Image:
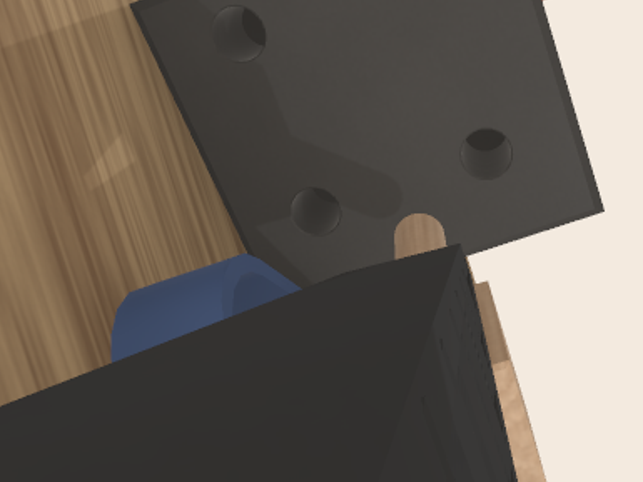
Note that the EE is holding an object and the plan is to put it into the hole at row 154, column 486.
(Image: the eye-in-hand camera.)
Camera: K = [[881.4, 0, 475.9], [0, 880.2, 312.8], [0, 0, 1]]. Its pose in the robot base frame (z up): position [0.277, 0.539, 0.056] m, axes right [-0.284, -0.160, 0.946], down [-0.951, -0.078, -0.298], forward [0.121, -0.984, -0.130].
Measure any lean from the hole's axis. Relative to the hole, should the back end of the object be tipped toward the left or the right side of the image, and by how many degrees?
Toward the left side, 6 degrees

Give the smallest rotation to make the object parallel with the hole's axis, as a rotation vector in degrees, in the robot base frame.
[-4, -2, -4]

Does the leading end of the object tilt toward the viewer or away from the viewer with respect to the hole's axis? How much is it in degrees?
2 degrees toward

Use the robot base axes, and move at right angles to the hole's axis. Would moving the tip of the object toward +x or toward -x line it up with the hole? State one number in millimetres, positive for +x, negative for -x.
6

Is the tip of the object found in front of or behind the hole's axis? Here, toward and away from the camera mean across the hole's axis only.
behind

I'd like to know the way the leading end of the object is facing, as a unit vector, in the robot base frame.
[0.56, -0.83, -0.08]

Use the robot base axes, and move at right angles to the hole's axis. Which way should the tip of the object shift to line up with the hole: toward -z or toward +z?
+z

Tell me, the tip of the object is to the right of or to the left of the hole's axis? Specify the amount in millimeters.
10 mm left
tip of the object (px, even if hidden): (419, 234)
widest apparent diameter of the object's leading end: 36 px
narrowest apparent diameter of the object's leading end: 33 px
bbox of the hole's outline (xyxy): [461, 129, 511, 178]
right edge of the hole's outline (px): (511, 156)
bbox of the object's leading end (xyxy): [401, 217, 437, 251]
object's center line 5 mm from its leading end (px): (420, 246)
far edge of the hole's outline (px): (483, 178)
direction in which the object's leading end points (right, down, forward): [-0.10, -0.44, 0.89]
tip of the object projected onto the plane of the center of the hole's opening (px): (422, 214)
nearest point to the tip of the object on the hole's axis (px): (487, 170)
